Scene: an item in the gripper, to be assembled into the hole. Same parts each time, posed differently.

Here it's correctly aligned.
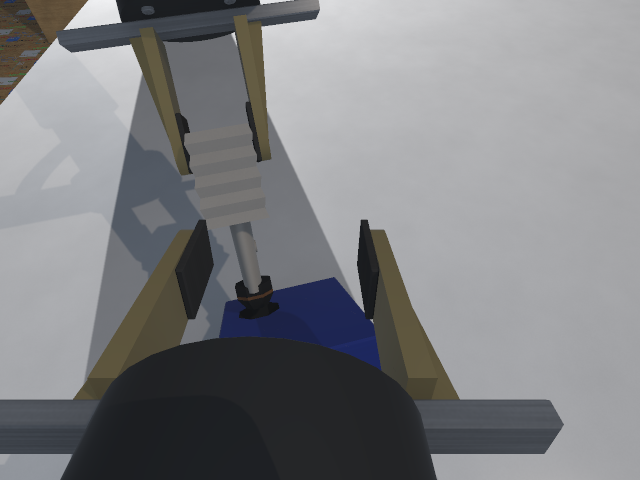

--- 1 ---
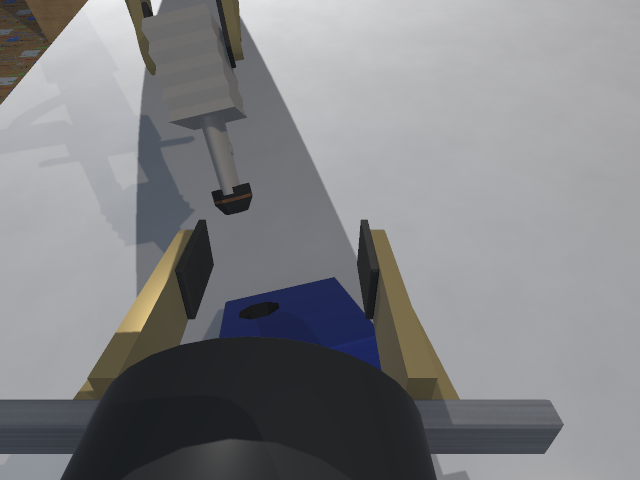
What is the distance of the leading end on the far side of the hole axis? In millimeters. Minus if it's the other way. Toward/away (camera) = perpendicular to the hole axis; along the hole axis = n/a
3.2

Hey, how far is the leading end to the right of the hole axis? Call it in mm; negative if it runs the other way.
-0.1
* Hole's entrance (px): (259,310)
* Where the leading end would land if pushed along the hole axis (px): (258,308)

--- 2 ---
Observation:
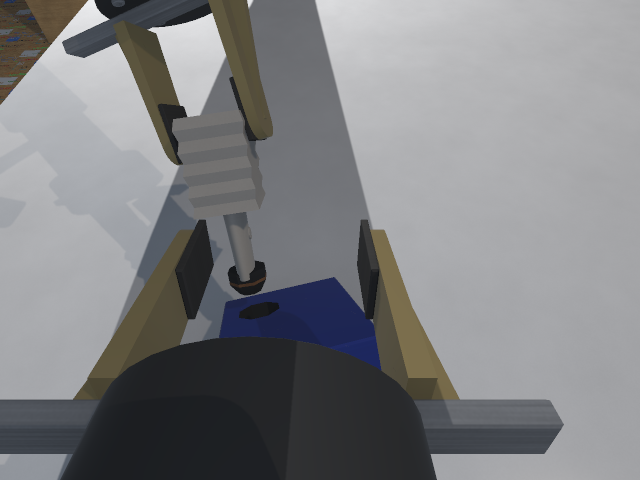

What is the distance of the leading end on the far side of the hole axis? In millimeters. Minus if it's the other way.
2.7

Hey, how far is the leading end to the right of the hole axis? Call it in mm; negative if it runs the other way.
-1.9
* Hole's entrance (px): (259,310)
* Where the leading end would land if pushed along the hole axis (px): (255,309)

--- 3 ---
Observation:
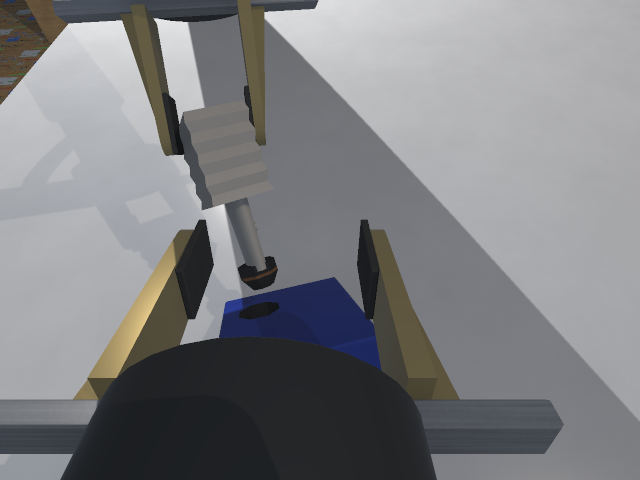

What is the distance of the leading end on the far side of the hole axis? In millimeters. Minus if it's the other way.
0.1

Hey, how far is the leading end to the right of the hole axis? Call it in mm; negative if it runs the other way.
4.7
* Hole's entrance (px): (259,310)
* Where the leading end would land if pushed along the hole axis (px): (267,307)

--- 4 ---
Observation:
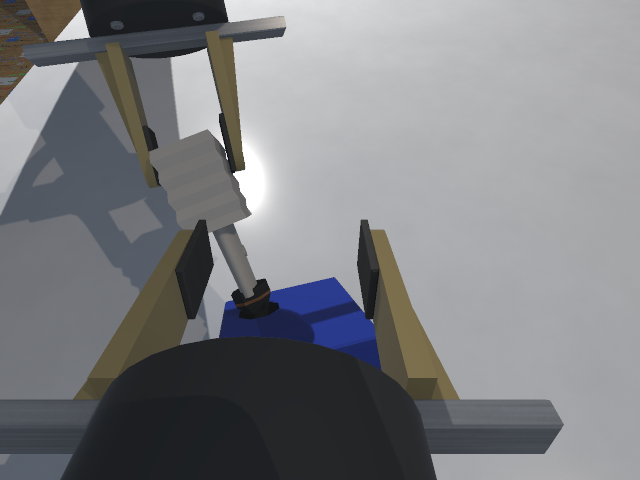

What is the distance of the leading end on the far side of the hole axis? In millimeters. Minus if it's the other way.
-3.1

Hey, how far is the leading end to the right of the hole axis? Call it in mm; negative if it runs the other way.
-0.3
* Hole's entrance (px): (259,310)
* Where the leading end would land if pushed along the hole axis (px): (259,312)

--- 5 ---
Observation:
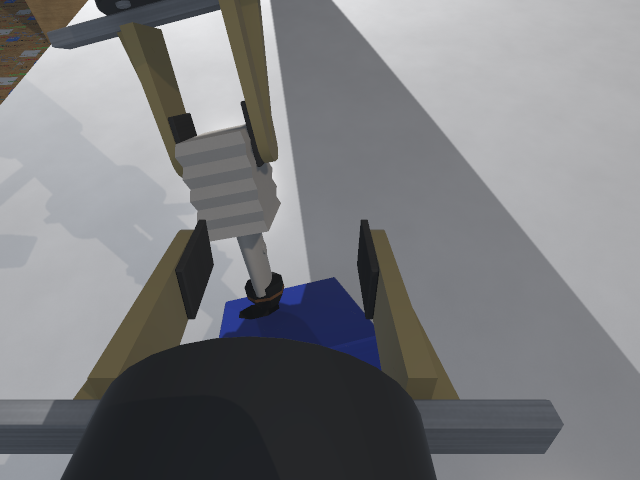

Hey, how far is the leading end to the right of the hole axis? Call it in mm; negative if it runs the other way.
5.9
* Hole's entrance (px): (259,310)
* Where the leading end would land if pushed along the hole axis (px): (270,307)

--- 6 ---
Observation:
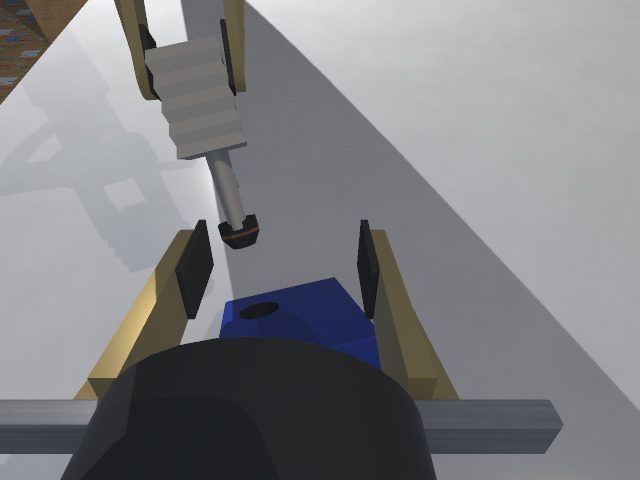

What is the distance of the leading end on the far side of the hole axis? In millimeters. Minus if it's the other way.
-6.4
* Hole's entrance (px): (259,310)
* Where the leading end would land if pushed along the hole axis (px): (259,314)

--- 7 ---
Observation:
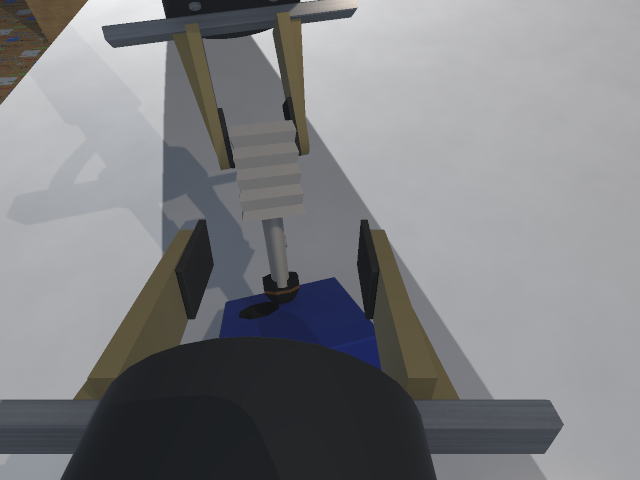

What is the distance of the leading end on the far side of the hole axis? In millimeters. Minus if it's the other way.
0.4

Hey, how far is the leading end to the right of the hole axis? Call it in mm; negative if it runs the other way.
13.5
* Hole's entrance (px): (259,310)
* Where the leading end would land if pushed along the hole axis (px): (284,303)
